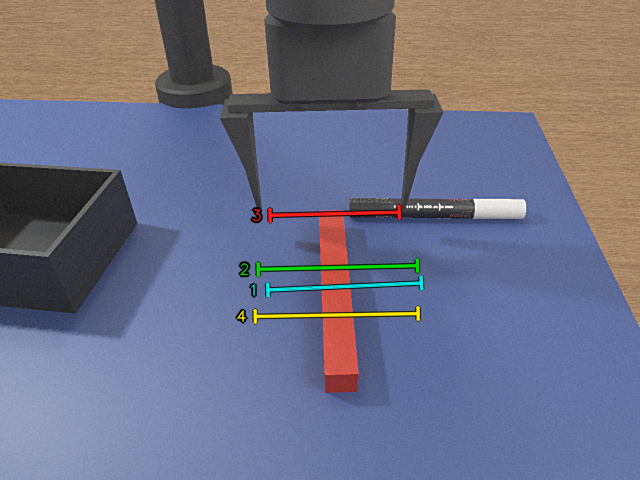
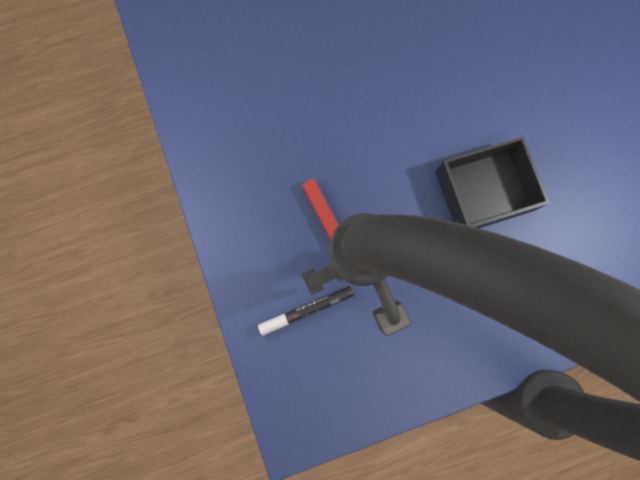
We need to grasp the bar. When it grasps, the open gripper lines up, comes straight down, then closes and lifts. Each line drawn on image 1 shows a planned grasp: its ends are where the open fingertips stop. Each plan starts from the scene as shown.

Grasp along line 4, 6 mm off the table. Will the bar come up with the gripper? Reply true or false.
true

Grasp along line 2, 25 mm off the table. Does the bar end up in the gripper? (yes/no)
no

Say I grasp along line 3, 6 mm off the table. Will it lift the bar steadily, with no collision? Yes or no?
No
